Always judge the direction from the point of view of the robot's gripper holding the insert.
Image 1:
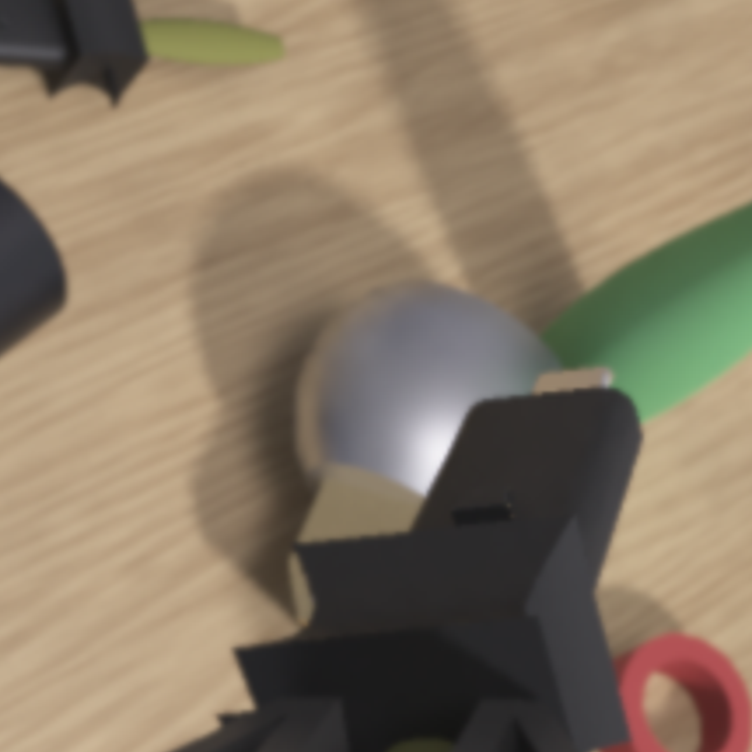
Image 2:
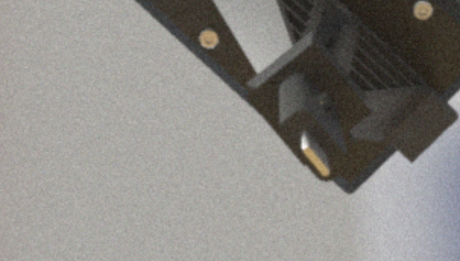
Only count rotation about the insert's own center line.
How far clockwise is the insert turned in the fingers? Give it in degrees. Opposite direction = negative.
-7

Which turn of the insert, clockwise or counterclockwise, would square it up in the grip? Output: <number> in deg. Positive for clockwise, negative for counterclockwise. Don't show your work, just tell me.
+7
